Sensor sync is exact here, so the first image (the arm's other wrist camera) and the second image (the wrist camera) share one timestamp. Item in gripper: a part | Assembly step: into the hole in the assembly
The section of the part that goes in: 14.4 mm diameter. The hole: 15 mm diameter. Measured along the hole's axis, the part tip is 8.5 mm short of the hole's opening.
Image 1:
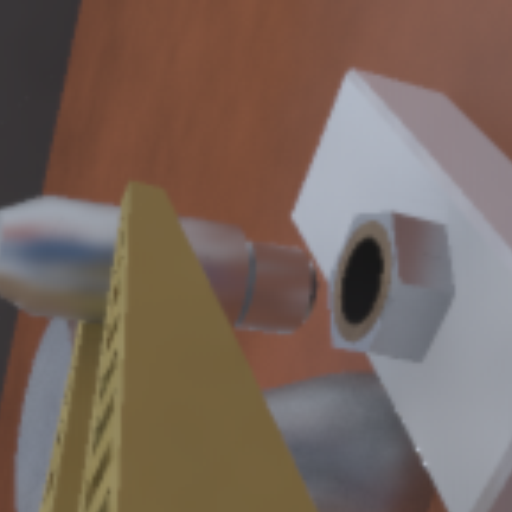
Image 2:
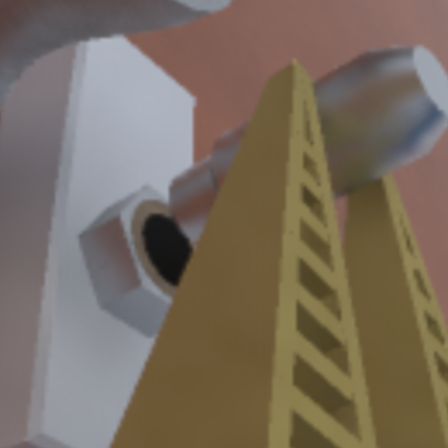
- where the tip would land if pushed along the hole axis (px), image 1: [349, 302]
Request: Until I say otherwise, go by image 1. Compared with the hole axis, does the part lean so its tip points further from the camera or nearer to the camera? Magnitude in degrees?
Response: further, 1 deg
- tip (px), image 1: [304, 292]
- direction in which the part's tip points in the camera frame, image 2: [-0.77, 0.43, 0.47]
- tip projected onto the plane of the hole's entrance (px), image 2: [152, 234]
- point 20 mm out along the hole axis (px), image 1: [251, 258]
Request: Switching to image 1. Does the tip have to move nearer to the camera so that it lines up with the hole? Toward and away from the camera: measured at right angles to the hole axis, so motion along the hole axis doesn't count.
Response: yes
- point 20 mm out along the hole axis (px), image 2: [256, 206]
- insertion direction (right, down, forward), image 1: [0.96, 0.19, 0.20]
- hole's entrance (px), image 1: [361, 281]
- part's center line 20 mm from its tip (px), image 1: [191, 276]
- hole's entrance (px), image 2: [169, 250]
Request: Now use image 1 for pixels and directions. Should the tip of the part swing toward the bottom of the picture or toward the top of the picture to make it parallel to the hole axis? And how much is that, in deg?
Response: down, 3 deg
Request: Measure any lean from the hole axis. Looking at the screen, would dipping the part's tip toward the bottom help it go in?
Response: Yes
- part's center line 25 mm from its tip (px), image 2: [299, 155]
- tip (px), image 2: [188, 215]
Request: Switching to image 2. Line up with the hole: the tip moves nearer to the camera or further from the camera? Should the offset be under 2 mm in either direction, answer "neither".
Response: further
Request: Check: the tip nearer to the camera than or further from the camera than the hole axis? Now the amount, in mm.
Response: nearer, 3 mm
